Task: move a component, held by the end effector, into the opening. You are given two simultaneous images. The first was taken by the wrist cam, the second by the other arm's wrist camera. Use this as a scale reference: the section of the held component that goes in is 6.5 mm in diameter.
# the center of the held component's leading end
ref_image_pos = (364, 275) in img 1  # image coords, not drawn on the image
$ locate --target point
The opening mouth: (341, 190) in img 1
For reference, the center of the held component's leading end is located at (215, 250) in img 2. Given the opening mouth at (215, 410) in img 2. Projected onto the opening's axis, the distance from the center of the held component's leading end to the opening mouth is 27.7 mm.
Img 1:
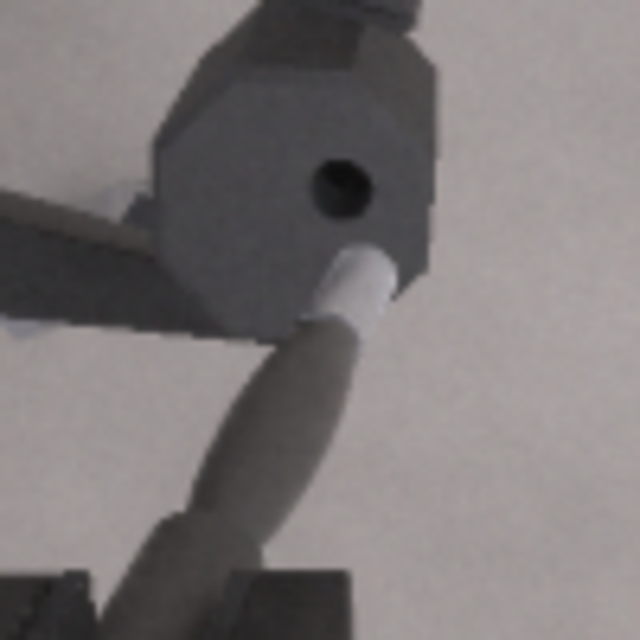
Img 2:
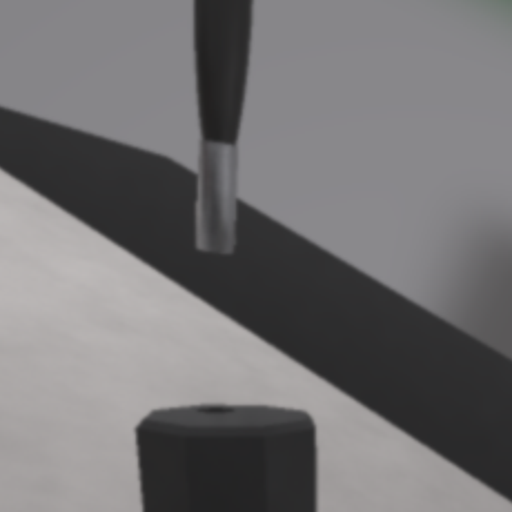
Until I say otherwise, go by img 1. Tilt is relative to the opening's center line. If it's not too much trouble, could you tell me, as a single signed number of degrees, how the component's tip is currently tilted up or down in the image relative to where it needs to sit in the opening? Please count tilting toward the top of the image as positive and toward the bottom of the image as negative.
+5°
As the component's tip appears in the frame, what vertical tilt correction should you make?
Tip tilted down
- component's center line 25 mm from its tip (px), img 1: (305, 381)
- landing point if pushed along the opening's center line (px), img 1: (377, 203)
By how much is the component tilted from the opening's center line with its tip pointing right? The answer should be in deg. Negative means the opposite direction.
9
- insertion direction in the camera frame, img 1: [-0.06, -0.41, 0.91]
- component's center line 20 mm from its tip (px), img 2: (219, 122)
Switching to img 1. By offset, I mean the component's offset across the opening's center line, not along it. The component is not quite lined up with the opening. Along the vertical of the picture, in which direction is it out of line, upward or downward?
Downward
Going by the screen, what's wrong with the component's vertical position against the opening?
It's low
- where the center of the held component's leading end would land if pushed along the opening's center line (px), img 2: (223, 407)
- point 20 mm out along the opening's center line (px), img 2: (209, 295)
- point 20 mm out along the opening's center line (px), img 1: (329, 240)
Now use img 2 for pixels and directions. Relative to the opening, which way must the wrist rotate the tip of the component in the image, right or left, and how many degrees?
Right, 5 degrees
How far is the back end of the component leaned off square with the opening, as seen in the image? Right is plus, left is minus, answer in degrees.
5°
